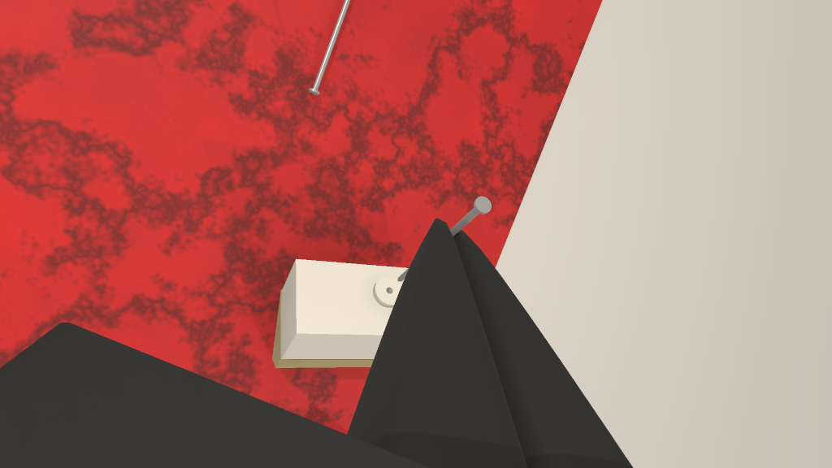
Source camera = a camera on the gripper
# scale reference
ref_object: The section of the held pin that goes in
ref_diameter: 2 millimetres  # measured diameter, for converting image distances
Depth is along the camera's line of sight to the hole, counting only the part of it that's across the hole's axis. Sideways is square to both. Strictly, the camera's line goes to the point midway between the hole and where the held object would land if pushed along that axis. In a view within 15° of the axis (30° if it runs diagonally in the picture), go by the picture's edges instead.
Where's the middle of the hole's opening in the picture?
(389, 290)

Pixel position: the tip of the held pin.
(398, 281)

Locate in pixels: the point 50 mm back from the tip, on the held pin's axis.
(449, 235)

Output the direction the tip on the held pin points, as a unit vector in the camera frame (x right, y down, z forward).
[-0.33, 0.35, 0.88]

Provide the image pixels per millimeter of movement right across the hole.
2.5

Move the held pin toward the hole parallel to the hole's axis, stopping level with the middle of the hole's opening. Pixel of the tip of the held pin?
(389, 291)

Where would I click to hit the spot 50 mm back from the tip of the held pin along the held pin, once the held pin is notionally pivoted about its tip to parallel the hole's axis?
(459, 208)

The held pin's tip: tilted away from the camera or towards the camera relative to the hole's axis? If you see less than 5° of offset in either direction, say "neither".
away

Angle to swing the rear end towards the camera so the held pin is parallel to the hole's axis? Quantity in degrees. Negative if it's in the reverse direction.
-12.0

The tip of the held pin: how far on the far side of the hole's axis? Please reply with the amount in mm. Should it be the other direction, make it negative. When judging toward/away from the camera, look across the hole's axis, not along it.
-0.5

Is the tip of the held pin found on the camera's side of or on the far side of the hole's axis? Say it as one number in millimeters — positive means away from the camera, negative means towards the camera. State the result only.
-0.5
